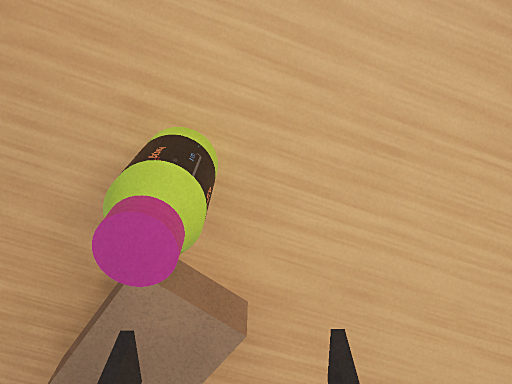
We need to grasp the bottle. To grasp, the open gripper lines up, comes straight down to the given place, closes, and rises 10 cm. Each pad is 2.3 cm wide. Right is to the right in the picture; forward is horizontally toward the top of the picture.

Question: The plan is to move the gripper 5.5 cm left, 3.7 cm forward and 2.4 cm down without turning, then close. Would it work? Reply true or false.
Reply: false
